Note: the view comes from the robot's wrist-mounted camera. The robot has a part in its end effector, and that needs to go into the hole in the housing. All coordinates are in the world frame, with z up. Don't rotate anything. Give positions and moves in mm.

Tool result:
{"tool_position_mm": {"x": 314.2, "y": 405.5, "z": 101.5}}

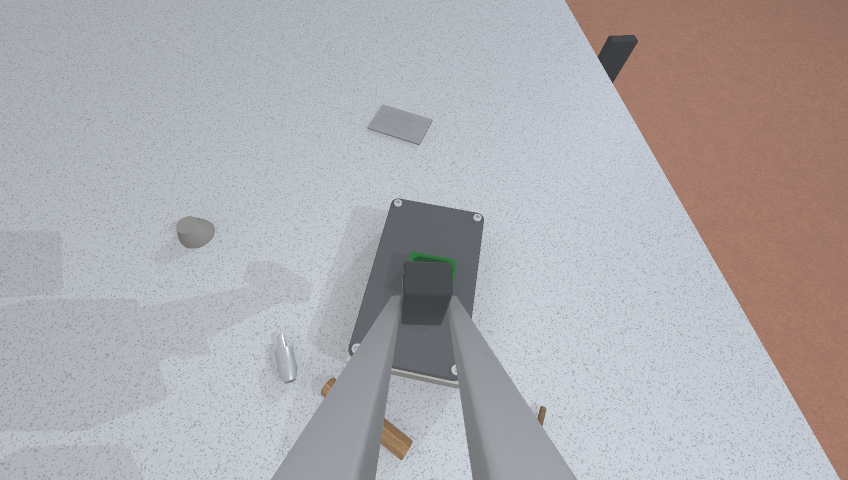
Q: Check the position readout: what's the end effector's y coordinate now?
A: 405.5 mm
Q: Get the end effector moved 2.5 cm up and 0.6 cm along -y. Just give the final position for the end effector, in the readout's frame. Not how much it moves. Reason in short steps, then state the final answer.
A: Now at {"x": 314.2, "y": 405.5, "z": 101.5}
Move by {"x": 0.0, "y": -6.0, "z": 25.0}
x: 314.2 + 0.0 = 314.2
y: 405.5 - 6.0 = 399.5
z: 101.5 + 25.0 = 126.5
Answer: {"x": 314.2, "y": 399.5, "z": 126.5}
